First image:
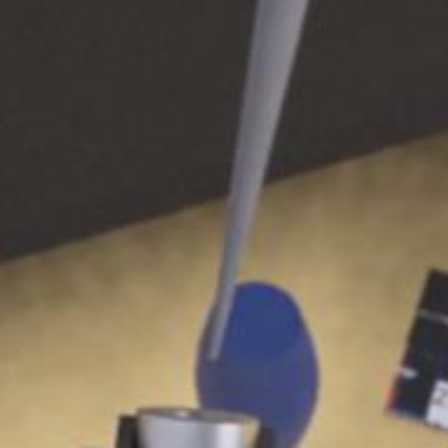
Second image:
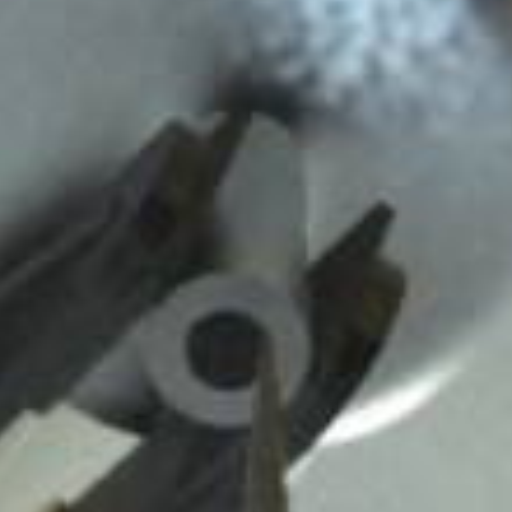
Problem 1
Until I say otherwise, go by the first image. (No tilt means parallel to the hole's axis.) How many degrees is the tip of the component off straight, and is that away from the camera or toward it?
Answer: 9°, away from the camera
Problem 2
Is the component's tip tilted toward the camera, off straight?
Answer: No.
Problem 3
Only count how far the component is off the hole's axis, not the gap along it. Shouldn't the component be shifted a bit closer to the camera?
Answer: Yes
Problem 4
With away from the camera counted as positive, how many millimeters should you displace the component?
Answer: -4.0 mm
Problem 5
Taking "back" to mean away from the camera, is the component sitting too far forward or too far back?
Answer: too far back
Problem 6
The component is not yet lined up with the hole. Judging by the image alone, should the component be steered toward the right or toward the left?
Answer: Toward the left
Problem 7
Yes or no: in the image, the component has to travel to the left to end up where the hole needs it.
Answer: Yes
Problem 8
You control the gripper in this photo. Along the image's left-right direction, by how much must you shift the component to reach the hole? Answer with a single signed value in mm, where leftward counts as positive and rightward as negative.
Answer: +1.0 mm
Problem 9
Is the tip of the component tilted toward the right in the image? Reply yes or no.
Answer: no
